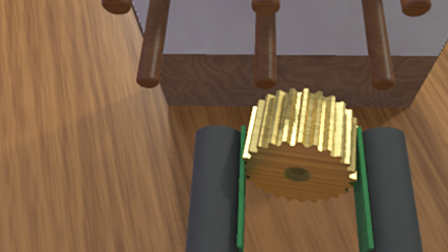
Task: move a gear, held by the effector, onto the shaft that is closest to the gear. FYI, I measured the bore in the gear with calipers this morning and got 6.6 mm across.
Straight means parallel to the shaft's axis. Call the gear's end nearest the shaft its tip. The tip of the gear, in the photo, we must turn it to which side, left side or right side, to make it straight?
left

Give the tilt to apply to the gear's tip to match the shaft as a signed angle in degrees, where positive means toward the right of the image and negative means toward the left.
-8°

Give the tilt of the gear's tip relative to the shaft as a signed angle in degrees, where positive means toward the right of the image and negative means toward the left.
+8°

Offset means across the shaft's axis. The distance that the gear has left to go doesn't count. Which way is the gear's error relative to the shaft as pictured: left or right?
Right

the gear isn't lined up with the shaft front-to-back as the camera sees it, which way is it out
forward, toward the camera

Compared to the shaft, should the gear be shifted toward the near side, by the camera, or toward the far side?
Toward the far side, 4.3 mm.

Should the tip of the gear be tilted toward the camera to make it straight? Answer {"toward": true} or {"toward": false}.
{"toward": true}
